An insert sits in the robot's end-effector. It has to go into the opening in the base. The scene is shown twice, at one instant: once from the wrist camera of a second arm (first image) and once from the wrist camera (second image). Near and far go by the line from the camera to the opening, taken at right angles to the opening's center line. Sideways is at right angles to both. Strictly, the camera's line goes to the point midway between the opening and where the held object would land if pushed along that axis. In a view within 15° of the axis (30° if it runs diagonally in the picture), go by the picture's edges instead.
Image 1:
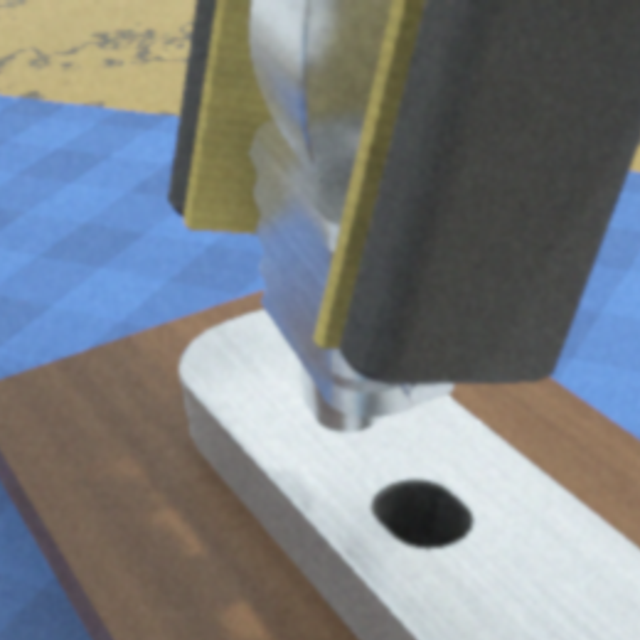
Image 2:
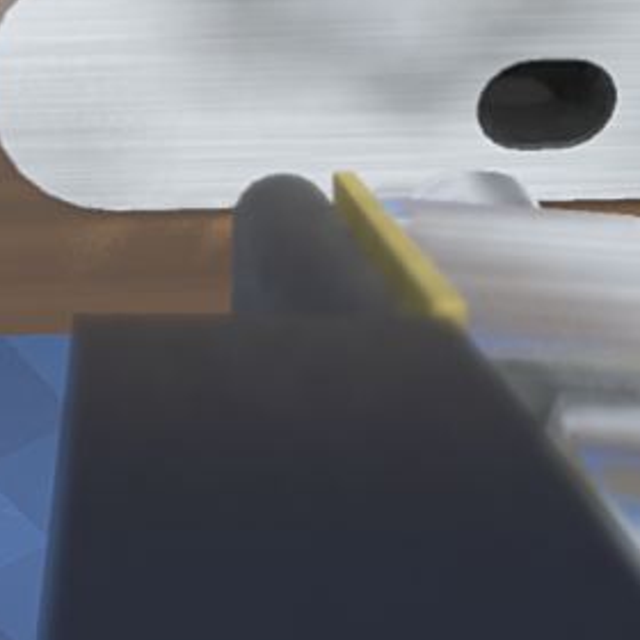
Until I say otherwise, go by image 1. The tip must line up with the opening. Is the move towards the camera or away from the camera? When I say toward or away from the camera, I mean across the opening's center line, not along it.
towards
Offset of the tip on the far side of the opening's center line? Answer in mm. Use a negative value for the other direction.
6.6
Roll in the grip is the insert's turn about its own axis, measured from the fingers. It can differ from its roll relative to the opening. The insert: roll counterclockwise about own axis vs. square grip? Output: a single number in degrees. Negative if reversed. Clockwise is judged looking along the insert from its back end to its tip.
-7
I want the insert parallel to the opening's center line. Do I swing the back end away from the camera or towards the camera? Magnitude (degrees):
away, 2 degrees
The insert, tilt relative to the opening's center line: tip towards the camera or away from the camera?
away
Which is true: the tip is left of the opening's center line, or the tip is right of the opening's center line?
left
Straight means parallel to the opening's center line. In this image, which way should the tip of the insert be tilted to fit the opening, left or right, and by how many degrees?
Right, 2 degrees
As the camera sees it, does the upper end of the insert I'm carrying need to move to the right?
No
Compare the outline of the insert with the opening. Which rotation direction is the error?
Clockwise
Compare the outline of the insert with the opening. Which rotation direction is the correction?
Counterclockwise
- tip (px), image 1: [342, 404]
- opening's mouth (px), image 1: [421, 512]
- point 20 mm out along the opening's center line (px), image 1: [420, 365]
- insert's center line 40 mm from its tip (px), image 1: [335, 34]
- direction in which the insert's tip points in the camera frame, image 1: [0.05, 0.70, 0.71]
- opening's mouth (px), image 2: [546, 105]
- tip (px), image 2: [468, 207]
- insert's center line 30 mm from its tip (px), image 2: [604, 443]
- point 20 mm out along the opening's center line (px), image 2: [624, 222]
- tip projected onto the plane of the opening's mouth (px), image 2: [438, 144]
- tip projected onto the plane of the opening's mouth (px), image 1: [347, 481]
